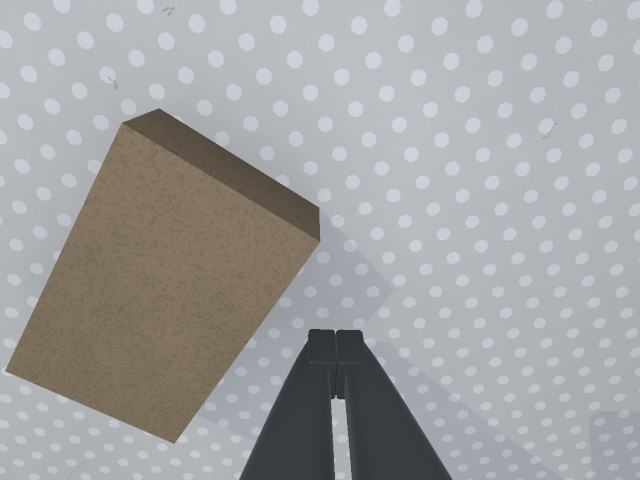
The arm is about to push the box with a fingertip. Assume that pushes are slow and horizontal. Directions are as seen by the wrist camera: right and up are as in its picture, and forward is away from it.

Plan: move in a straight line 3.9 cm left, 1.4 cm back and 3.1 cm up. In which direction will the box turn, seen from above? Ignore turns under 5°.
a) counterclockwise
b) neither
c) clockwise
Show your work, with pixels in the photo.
The push goes from [334, 346] to [211, 259].
In the photo, it goes mostly left.
The center of mass is at [167, 286].
The push's line passes above the center of mass.
Pushing left, above the center of mass, turns it counterclockwise.
Answer: a

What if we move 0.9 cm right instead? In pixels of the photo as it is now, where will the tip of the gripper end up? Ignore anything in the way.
[361, 346]
